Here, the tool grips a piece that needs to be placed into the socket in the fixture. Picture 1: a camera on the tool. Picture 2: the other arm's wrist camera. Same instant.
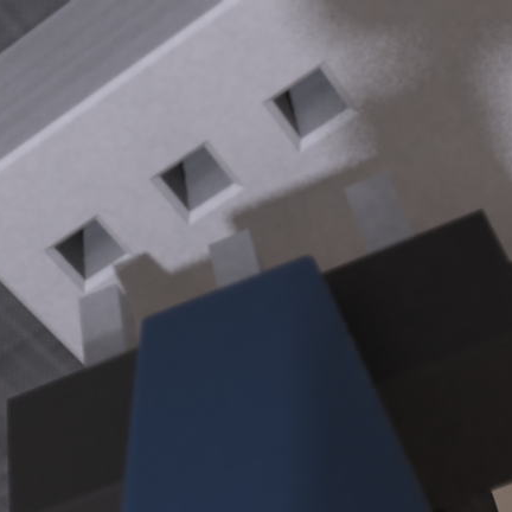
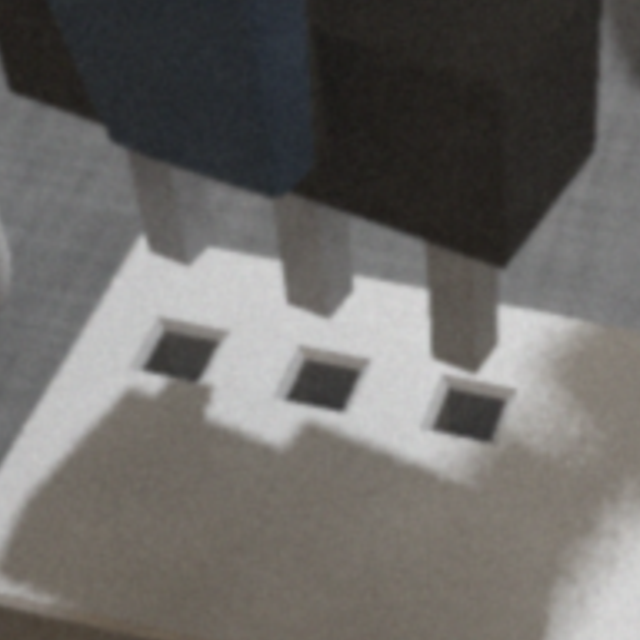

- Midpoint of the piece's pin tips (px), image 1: (235, 252)
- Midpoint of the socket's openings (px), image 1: (197, 183)
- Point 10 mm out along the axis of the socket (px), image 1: (212, 245)
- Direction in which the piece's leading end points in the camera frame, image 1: [-0.08, -0.66, 0.75]
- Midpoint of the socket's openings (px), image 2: (322, 379)
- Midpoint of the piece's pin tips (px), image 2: (320, 297)
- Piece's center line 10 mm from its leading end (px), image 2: (308, 190)
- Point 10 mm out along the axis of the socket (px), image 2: (311, 285)
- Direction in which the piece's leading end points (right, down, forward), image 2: [-0.04, 0.61, 0.80]
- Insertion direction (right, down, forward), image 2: [-0.04, 0.61, 0.80]
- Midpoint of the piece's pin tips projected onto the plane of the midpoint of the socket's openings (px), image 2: (332, 395)
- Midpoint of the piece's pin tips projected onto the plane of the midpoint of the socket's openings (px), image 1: (218, 187)
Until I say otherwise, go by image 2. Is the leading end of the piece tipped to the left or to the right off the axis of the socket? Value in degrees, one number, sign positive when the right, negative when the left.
0.0
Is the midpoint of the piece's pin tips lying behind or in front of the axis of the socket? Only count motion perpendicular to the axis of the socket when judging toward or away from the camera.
In front
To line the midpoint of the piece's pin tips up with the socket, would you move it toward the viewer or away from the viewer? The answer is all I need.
Away
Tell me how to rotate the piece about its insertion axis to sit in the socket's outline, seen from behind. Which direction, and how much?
Counterclockwise, 12.1 degrees
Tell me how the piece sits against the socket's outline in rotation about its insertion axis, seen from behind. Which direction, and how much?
Clockwise, 12.1 degrees
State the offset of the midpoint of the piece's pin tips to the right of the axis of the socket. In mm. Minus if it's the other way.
0.6
